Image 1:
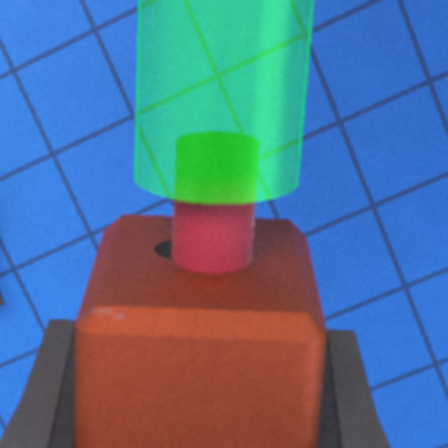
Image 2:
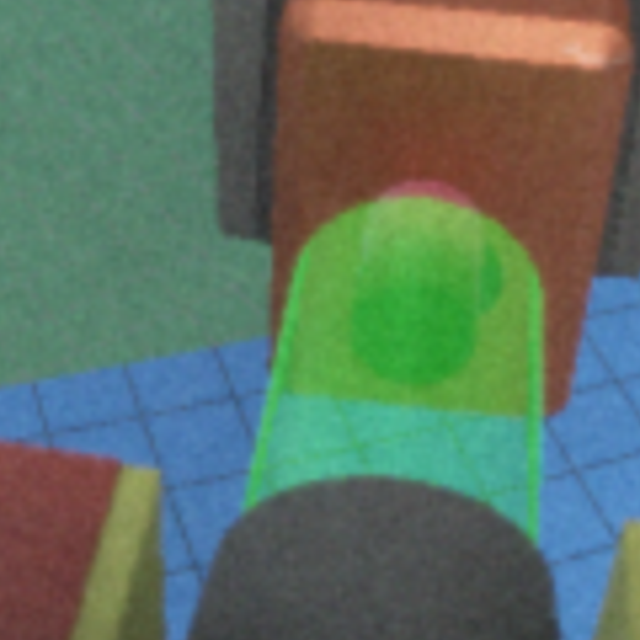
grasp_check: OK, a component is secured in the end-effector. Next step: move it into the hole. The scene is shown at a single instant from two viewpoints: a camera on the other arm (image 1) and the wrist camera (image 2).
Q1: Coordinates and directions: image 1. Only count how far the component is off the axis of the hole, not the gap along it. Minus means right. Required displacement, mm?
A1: 1.2 mm
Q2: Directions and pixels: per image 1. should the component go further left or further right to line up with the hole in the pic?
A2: further left
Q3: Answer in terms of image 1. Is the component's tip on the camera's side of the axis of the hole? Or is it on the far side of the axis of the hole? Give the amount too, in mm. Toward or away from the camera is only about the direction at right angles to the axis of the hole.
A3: 3.8 mm to the camera's side
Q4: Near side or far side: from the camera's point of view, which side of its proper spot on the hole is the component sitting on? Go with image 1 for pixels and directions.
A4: Near side
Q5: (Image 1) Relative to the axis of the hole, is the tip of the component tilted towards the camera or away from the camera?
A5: Away
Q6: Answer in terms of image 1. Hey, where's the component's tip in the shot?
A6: (211, 260)
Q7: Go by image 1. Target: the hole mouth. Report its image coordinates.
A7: (197, 249)
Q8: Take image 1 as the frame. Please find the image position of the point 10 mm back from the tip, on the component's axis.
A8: (217, 138)
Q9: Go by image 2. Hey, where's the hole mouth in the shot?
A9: (439, 278)
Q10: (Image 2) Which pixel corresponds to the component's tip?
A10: (424, 226)
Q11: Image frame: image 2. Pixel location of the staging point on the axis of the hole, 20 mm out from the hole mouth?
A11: (415, 542)
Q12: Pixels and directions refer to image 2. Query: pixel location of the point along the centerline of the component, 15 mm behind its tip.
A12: (404, 405)
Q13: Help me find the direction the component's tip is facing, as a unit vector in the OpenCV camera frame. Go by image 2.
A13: [0.09, -0.45, 0.89]
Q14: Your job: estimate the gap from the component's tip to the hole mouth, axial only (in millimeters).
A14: 0.3
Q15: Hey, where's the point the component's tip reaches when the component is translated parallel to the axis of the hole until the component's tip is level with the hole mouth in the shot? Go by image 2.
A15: (425, 223)
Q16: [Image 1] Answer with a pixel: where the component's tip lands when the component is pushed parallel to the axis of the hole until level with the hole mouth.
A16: (211, 263)
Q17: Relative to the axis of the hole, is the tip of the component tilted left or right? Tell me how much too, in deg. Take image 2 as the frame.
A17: 0°
